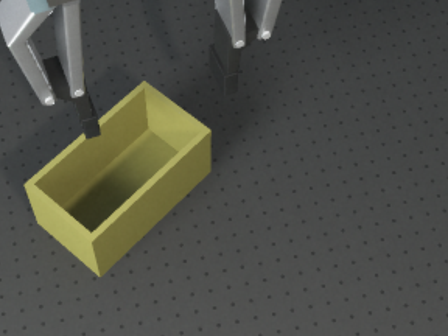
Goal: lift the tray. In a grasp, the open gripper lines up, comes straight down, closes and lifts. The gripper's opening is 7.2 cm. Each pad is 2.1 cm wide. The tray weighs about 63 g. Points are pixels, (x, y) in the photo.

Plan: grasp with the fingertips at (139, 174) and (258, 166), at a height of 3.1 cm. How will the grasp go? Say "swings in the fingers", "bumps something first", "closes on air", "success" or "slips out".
success
